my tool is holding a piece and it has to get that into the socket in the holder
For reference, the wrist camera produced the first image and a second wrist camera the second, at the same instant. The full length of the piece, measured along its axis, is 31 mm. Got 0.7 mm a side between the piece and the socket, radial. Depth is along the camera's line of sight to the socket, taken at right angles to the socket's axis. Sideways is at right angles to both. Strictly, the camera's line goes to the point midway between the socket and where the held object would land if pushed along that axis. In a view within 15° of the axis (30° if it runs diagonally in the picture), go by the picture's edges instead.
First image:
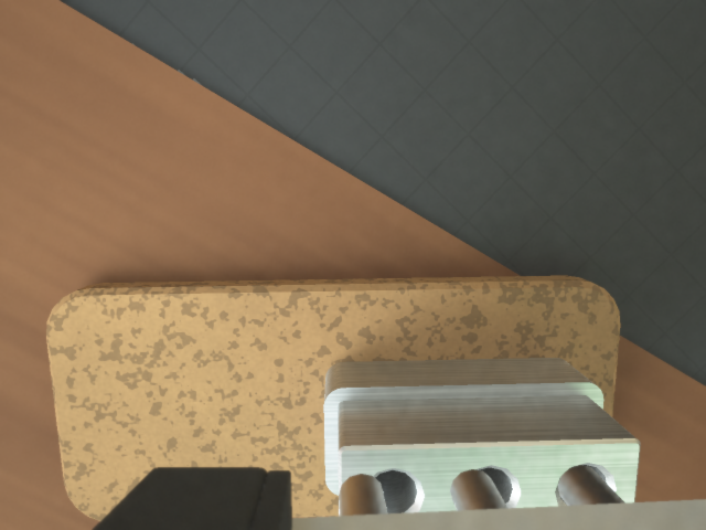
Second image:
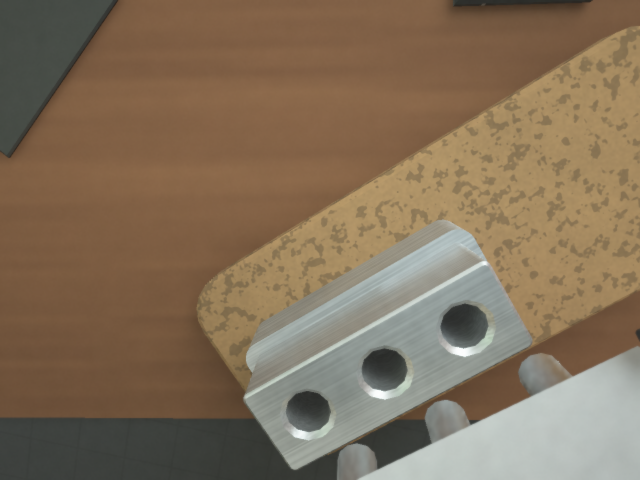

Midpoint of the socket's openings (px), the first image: [489, 493]
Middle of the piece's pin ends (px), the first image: [471, 489]
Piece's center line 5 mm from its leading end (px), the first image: [487, 520]
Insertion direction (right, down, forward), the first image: [-0.03, -0.17, 0.98]
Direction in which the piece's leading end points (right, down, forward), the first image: [-0.07, -0.17, 0.98]
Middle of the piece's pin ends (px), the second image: [445, 418]
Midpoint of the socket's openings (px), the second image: [384, 372]
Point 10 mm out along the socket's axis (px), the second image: [395, 415]
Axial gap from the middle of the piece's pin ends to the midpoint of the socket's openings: 6.7 mm
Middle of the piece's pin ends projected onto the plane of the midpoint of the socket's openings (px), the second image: [432, 389]
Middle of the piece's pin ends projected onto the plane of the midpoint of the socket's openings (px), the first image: [456, 455]
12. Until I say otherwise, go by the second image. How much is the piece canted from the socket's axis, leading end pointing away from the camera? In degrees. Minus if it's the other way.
0
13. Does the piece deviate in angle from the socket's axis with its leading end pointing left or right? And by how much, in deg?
Right, 2°
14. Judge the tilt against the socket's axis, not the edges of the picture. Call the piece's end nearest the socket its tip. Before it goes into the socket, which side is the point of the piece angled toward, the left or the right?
It's angled toward the right.
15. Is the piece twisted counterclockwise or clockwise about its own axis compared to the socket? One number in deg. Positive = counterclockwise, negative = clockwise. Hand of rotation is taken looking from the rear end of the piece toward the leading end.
-1
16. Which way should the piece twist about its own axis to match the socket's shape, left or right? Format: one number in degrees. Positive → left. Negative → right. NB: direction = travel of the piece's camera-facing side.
+1
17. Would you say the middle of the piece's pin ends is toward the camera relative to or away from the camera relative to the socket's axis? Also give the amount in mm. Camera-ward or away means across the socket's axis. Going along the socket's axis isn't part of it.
Away, 4.2 mm
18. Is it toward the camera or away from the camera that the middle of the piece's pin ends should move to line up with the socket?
Toward
